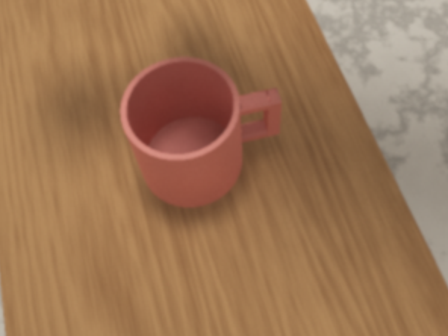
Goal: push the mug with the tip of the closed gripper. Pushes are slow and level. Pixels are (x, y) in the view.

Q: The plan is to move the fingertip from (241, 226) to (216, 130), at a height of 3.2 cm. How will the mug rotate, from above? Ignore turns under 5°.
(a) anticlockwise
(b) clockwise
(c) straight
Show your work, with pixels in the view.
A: In the view, it goes mostly up.
The center of mass is at (196, 136).
The push's line passes right of the center of mass.
Pushing up, right of the center of mass, turns it counterclockwise.
Answer: a
